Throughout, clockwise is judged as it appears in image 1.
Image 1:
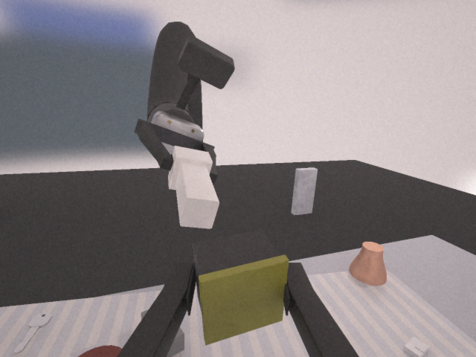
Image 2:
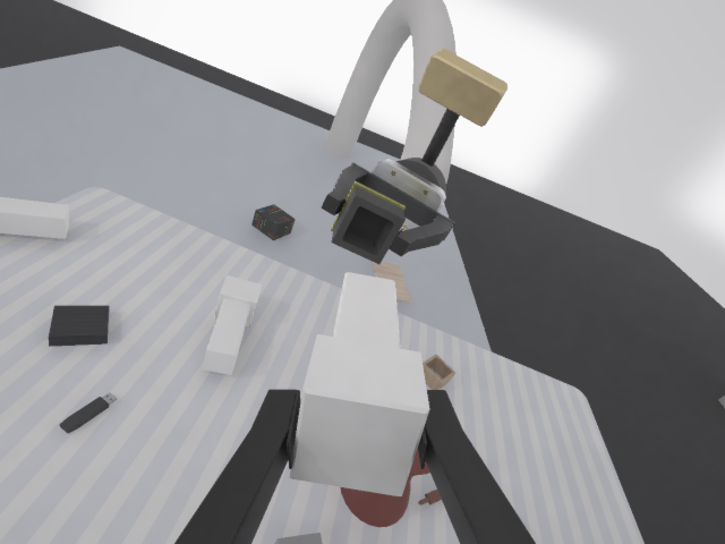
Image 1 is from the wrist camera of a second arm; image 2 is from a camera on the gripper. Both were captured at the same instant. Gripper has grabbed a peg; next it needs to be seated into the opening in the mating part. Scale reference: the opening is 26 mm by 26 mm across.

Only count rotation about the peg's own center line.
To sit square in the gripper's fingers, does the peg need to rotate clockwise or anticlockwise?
clockwise
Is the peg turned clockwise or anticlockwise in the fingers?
anticlockwise
